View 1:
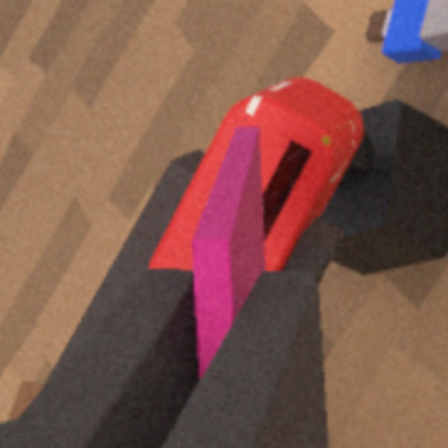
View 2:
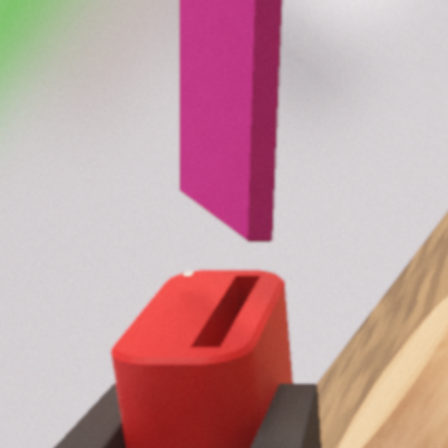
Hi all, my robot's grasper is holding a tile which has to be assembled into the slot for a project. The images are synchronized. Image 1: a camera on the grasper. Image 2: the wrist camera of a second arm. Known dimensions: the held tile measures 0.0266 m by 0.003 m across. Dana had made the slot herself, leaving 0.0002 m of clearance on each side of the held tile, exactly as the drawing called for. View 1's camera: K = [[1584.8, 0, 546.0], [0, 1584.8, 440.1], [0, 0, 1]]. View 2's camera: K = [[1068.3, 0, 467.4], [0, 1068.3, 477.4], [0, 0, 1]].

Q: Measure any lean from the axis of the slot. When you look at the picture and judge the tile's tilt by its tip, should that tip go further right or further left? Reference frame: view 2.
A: The tip should go further right.
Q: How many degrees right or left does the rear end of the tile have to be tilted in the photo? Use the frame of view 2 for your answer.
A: 7° left.
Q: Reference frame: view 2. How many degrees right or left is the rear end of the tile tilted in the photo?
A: 7° right.
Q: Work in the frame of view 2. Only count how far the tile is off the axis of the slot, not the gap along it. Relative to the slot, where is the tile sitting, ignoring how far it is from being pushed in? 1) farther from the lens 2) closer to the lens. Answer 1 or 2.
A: 1
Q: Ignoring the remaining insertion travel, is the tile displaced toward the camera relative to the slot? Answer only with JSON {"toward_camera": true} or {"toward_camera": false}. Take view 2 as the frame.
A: {"toward_camera": false}
